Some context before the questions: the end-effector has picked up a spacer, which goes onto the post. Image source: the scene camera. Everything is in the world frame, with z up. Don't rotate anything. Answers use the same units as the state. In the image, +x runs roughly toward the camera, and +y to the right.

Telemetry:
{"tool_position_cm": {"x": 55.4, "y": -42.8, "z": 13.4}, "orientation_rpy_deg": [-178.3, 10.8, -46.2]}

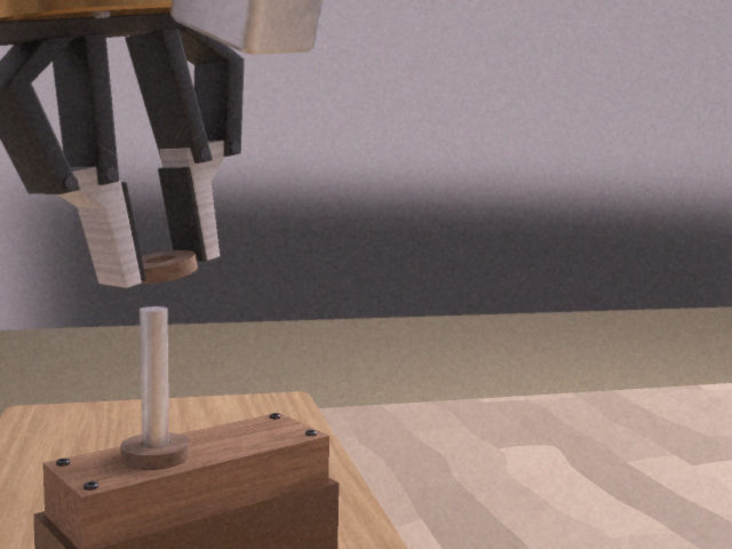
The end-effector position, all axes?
{"x": 55.4, "y": -42.8, "z": 13.4}
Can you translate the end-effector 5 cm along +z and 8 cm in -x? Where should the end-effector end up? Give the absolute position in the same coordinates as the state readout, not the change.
{"x": 47.4, "y": -42.8, "z": 18.4}
